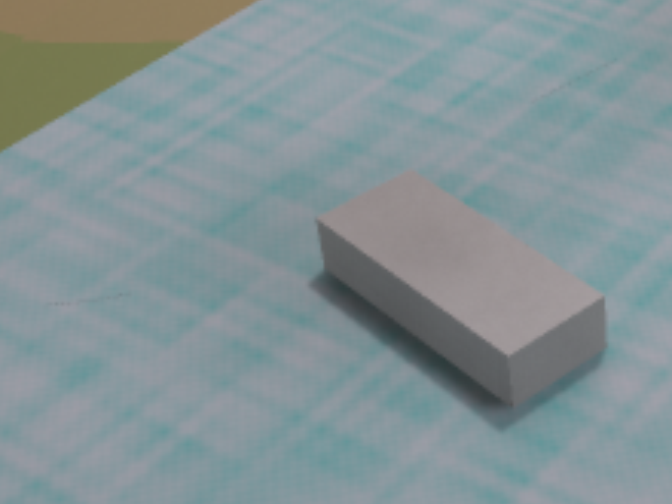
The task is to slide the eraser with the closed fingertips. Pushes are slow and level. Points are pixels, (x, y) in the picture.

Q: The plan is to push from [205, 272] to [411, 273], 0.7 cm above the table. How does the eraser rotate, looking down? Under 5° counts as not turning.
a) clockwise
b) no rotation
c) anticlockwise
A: a
